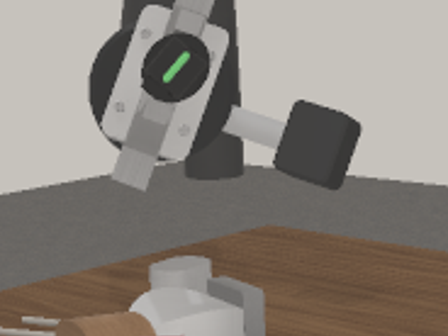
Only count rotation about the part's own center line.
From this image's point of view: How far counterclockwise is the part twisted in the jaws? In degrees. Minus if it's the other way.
-20

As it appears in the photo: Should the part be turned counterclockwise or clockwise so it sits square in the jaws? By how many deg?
20 degrees counterclockwise

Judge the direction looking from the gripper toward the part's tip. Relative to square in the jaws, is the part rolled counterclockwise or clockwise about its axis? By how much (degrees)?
20 degrees counterclockwise
